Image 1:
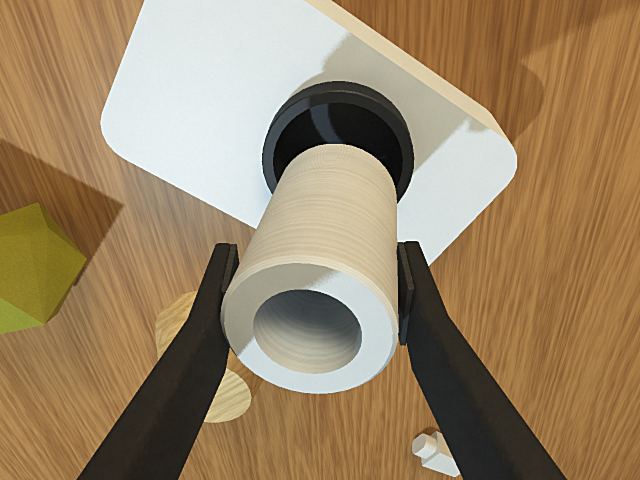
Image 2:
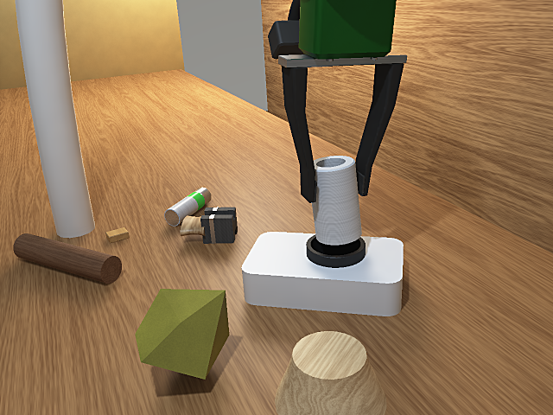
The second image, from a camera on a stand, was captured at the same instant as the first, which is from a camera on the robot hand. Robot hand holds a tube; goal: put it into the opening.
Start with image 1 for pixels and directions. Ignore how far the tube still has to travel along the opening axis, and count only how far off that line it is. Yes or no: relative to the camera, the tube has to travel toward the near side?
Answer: Yes
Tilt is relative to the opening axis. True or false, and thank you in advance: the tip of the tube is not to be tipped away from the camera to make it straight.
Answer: True
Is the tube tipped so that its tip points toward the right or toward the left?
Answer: Its tip points toward the right.
